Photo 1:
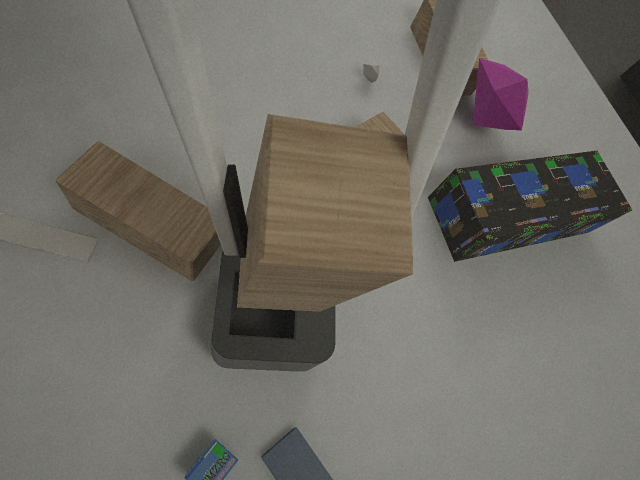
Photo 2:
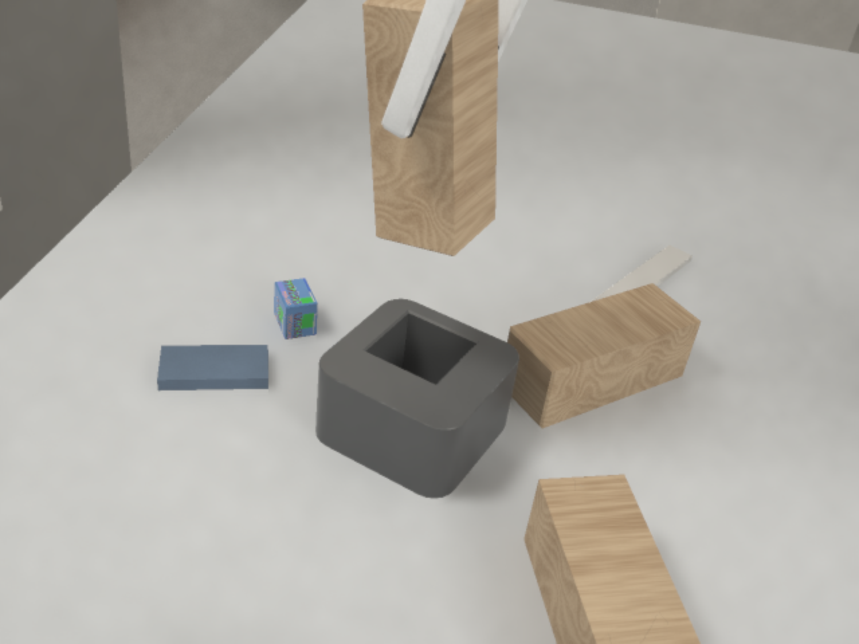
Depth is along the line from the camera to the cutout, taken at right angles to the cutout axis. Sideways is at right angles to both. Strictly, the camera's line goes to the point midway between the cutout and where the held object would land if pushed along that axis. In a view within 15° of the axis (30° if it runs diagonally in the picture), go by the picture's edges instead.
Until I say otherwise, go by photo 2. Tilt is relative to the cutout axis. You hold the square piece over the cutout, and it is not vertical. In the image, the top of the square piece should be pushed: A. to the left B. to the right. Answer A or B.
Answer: B

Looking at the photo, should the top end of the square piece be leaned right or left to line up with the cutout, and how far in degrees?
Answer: Right, 8°

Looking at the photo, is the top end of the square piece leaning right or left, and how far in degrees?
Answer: Left, 8°

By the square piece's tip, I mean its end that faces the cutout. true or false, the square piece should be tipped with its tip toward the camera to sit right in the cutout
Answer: false

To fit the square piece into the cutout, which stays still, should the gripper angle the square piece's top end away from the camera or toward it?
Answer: Angle the top end 4 degrees toward the camera.
